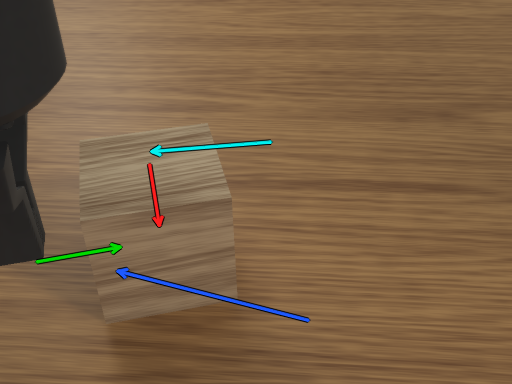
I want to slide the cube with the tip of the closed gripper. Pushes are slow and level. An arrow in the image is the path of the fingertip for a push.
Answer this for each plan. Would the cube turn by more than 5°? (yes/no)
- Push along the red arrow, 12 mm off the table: no
